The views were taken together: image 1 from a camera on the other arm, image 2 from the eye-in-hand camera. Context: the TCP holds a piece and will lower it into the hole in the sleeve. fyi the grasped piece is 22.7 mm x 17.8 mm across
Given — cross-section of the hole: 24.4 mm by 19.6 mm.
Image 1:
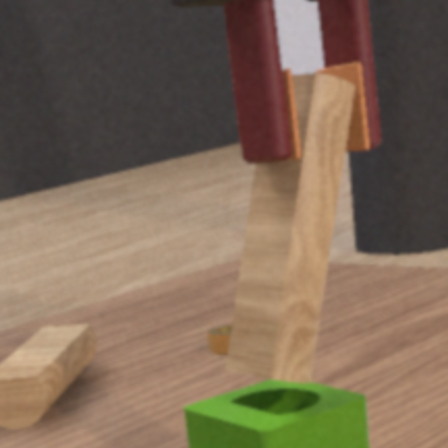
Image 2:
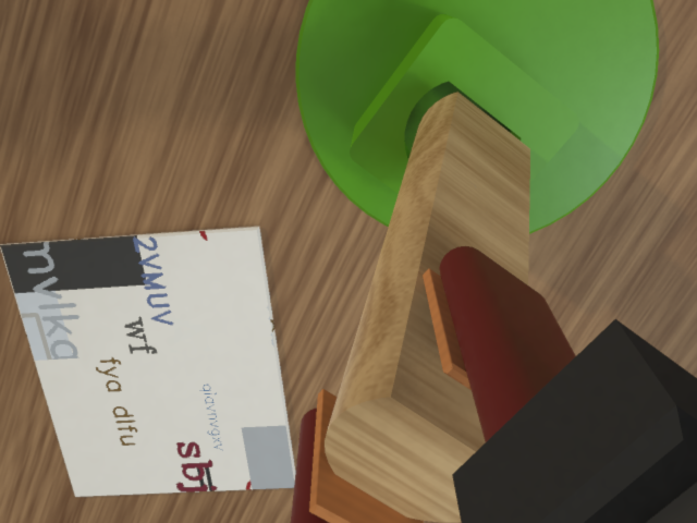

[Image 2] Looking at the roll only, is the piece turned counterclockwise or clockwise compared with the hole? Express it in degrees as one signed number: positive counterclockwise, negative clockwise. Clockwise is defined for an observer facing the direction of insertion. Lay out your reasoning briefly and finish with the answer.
Across its tip, its midline runs from [428, 109] to [515, 176]
Matched to the hole, that would run from [428, 109] to [515, 175]
So it's rolled about 0°
So: 0
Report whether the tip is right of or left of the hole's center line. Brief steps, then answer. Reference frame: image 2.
Tip at [472, 143], hole at [462, 138]
Gap along the axis ≈ 6.9 mm
Pushed straight in, it lands at [468, 136]
Its miss has a component of 6.0 px right
Scale that way ≈ 4.79 px/mm
Offset = 6.0 / 4.79 = 1.3 mm
So: right
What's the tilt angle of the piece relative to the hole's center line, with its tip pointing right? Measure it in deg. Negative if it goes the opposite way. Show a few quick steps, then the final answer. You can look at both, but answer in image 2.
Tip at [472, 143]
50 mm back along its center line: [446, 309]
If it were straight, that would be at [520, 225]
The difference has a component of 63.8 px left
At about 7.35 px/mm, that's 63.8 / 7.35 = 8.7 mm
Its rear end leans asin(8.7 / 50) = 10° that way, so its tip points right
So: 10
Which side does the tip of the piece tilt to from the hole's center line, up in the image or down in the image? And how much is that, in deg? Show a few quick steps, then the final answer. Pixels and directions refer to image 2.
Tip at [472, 143]
50 mm back along its center line: [446, 309]
If it were straight, that would be at [520, 225]
The difference has a component of 93.4 px down in the image
At about 6.75 px/mm, that's 93.4 / 6.75 = 13.8 mm
Its rear end leans asin(13.8 / 50) = 16° that way, so its tip points up in the image
So: up, 16 degrees
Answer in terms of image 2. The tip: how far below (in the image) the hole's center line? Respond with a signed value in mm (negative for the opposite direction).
-0.4
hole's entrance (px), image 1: [274, 401]
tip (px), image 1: [266, 376]
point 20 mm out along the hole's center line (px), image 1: [266, 327]
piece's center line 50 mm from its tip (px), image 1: [295, 184]
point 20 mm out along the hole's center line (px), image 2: [474, 160]
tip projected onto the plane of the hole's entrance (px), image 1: [269, 402]
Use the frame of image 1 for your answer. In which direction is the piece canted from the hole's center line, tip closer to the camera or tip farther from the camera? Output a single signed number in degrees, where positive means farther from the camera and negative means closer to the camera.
-13
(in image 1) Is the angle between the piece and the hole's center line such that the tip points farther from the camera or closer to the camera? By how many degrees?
closer, 13 degrees
